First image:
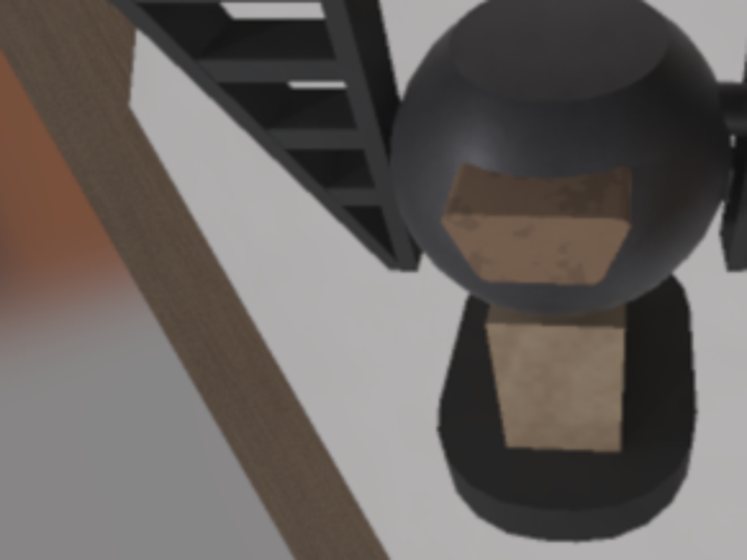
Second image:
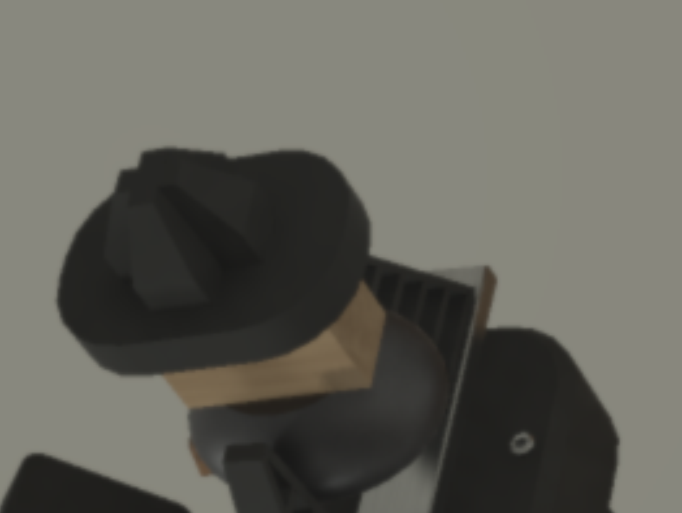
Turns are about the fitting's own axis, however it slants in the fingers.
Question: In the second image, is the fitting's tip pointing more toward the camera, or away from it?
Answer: toward
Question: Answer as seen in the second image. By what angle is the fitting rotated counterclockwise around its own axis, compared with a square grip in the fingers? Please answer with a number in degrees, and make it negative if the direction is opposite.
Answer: 3
